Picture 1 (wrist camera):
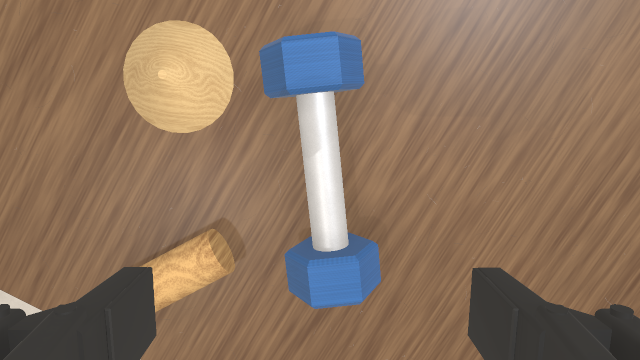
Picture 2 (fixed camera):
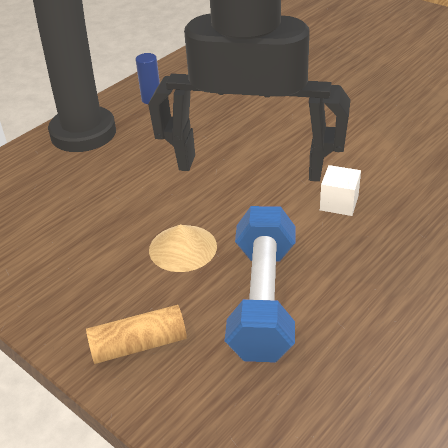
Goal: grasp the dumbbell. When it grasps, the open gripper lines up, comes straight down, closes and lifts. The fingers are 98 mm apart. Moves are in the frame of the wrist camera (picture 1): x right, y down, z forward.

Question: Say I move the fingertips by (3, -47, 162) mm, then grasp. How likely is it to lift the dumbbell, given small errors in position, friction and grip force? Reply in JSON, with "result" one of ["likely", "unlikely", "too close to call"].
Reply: {"result": "likely"}
